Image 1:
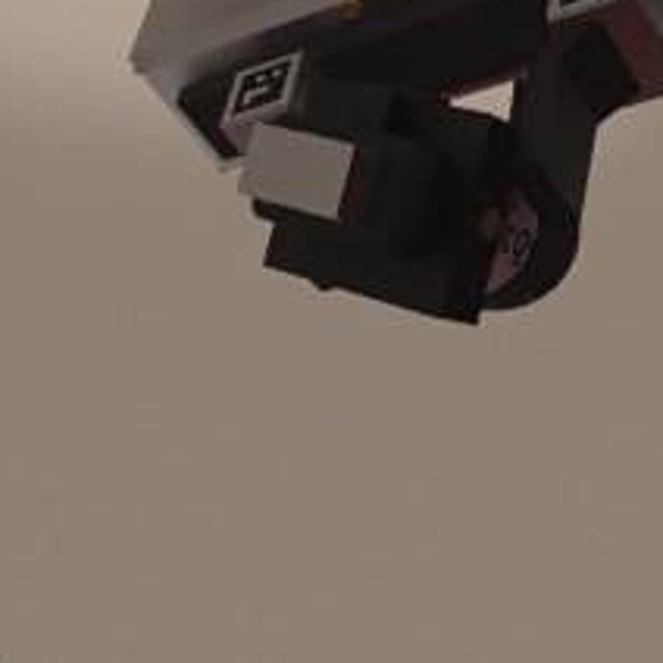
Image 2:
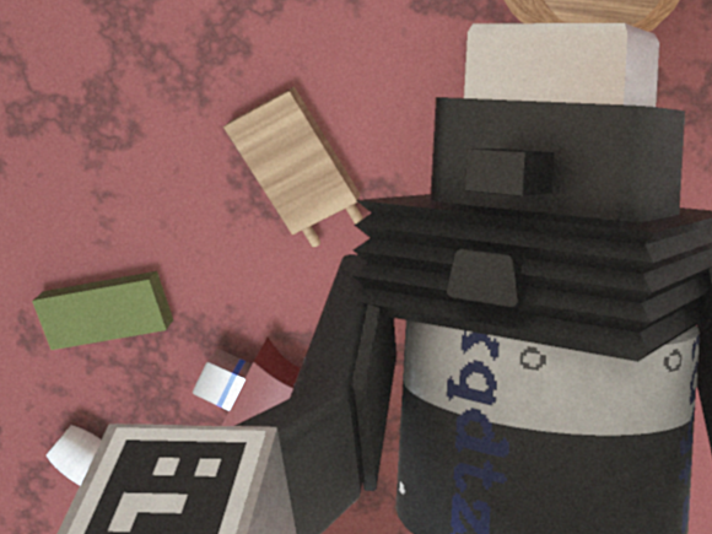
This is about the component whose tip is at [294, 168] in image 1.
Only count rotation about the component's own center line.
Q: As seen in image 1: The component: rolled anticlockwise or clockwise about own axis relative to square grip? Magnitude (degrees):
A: 26.4° clockwise
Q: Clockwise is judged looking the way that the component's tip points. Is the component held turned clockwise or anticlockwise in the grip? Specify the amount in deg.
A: 26.4° anticlockwise
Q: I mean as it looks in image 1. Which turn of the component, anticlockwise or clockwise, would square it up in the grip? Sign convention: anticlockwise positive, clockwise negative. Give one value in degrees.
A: 26.4
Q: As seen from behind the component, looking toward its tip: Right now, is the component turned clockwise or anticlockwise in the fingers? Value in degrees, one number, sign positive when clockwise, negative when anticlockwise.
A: -26.4
